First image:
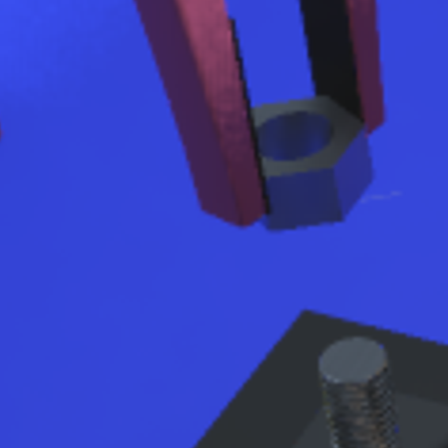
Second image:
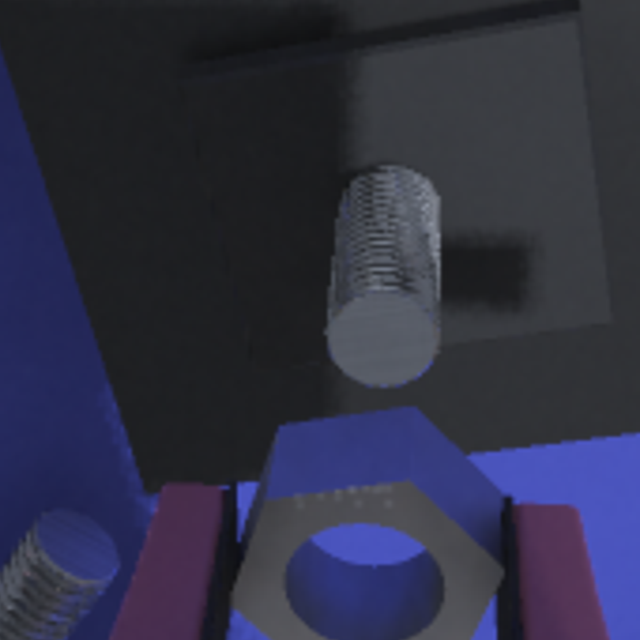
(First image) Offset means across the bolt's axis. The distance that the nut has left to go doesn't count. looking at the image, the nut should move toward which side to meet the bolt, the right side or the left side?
the right side
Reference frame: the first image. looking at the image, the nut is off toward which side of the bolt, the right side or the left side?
the left side
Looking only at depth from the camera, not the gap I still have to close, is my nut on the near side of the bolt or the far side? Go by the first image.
It's on the far side.
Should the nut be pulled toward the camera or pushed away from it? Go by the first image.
pulled
